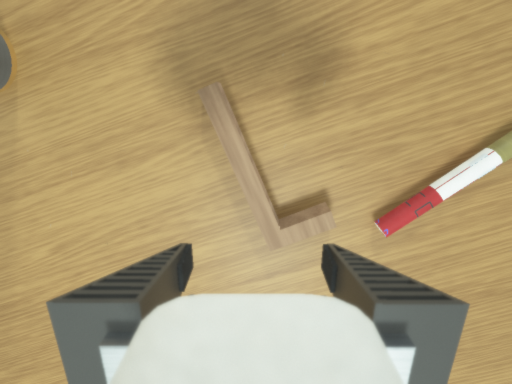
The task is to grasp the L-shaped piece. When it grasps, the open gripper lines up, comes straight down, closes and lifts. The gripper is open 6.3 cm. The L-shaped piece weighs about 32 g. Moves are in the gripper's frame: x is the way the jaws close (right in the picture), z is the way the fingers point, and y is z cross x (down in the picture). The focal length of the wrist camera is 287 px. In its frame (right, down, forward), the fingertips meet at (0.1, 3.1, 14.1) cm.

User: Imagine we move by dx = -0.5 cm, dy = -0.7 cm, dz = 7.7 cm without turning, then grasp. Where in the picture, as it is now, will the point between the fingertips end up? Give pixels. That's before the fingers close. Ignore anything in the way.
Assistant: (250, 192)

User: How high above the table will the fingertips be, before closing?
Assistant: 2.7 cm

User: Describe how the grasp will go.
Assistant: The fingers miss it, and close on air.

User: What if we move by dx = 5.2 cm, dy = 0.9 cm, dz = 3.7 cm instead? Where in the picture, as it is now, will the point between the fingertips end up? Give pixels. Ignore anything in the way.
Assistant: (340, 236)

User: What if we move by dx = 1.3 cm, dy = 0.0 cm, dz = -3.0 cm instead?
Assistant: (291, 296)

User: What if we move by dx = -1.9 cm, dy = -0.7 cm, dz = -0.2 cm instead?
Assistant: (217, 245)

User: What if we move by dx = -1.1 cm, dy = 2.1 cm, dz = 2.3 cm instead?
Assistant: (238, 267)

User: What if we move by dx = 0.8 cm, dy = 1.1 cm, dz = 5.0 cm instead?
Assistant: (268, 230)

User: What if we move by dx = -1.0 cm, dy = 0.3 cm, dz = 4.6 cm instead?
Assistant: (242, 222)

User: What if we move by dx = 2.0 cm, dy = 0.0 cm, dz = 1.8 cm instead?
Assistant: (294, 238)

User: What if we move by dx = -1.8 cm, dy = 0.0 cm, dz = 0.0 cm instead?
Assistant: (220, 254)
